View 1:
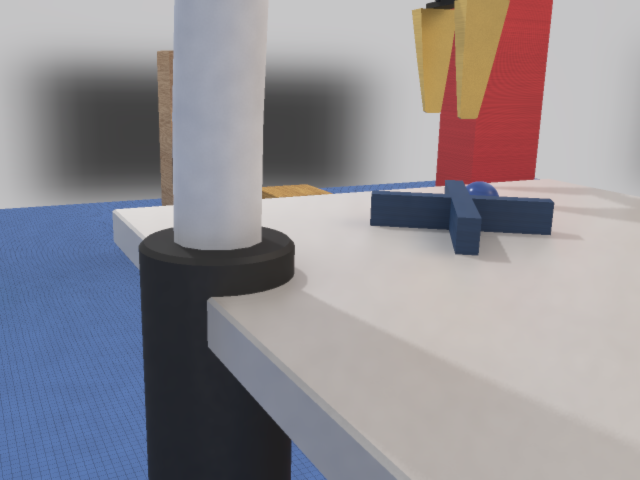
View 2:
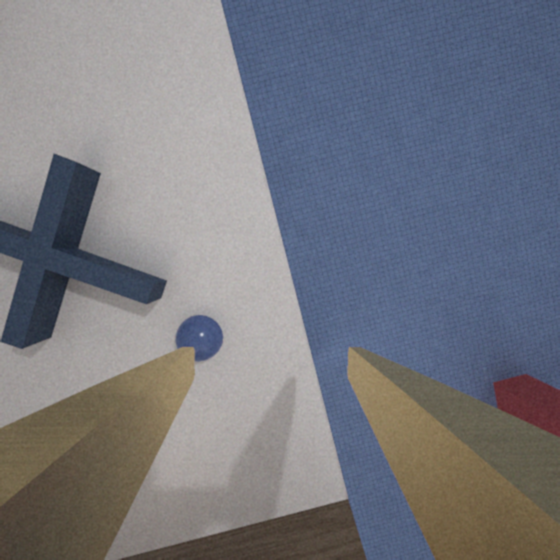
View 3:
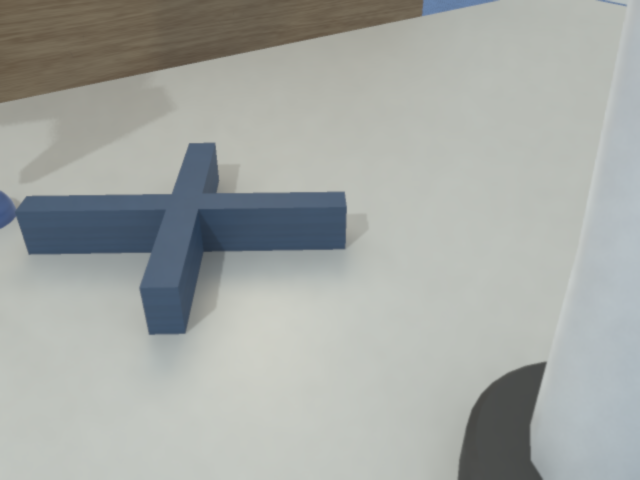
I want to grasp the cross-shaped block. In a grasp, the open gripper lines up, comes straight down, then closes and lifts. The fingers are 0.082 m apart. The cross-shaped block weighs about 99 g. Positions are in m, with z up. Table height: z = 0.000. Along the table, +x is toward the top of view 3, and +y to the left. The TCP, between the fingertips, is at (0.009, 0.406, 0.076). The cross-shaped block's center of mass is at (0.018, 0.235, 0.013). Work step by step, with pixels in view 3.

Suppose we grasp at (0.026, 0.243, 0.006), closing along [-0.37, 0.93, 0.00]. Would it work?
Open fingertips: (95, 241) and (252, 210)
Their height above the table: 0.006 m
Way in: a finger hits the cross-shaped block at (87, 211).
Answer: No.
